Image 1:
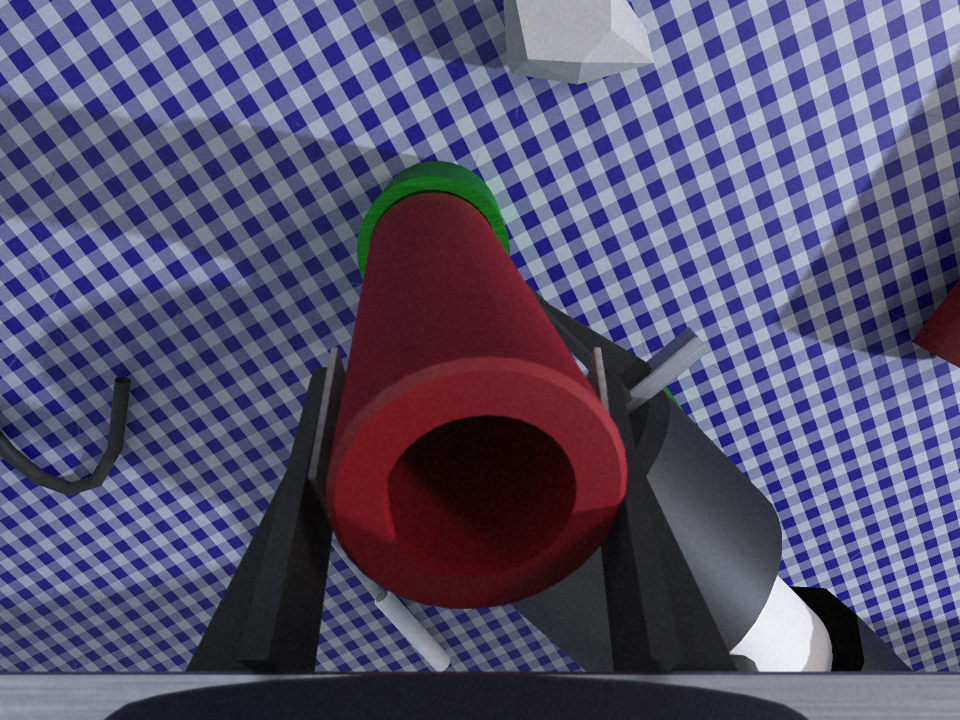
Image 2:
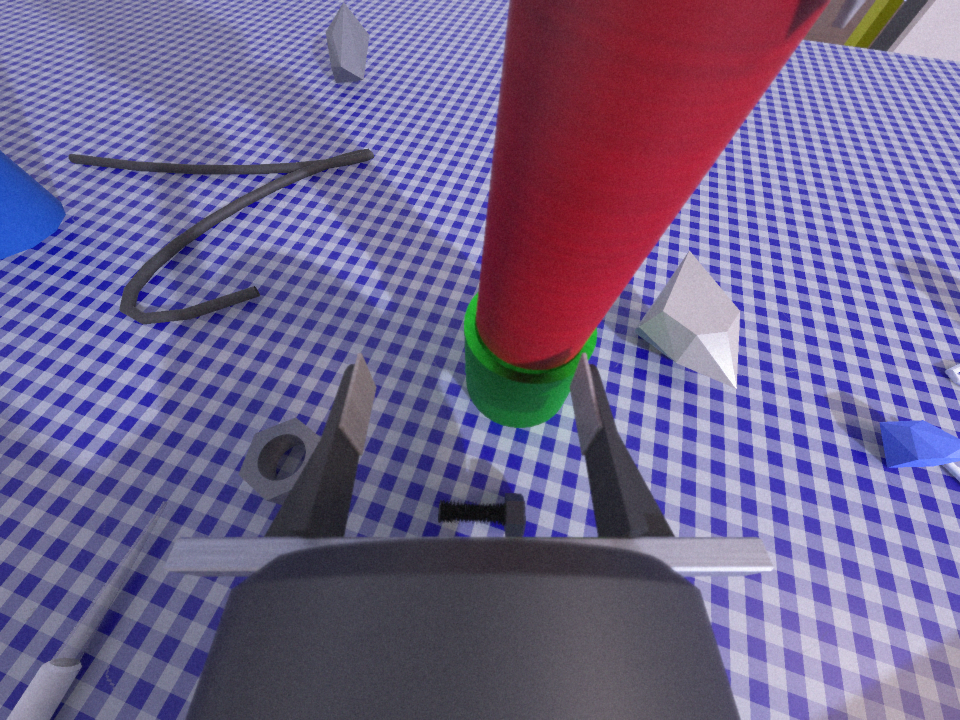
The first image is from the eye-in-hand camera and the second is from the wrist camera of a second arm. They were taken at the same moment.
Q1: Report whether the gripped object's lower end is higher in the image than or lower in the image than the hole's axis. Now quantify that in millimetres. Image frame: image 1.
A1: 0.1 mm lower
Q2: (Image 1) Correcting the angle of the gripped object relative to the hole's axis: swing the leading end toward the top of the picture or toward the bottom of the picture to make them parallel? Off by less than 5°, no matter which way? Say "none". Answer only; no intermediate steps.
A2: none
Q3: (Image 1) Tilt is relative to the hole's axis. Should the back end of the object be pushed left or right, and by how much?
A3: Left, 5°
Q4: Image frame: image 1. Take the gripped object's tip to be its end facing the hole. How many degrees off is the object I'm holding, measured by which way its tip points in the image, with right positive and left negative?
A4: -5°
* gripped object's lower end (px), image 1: (433, 258)
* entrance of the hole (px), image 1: (433, 255)
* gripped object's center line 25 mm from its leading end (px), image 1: (438, 283)
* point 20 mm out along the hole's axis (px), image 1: (431, 273)
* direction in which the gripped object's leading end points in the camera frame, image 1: [-0.12, -0.40, 0.91]
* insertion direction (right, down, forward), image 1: [-0.03, -0.40, 0.92]
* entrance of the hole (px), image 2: (530, 324)
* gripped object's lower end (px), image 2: (531, 318)
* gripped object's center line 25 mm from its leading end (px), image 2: (550, 269)
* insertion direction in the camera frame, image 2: [-0.02, 0.49, 0.87]
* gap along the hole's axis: 3.4 mm
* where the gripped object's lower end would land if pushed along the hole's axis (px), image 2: (530, 324)
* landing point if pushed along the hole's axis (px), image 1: (434, 255)
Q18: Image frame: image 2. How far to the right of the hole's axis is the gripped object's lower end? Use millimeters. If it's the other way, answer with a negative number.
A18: 0.1
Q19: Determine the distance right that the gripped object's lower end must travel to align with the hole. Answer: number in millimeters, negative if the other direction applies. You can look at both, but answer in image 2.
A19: -0.1
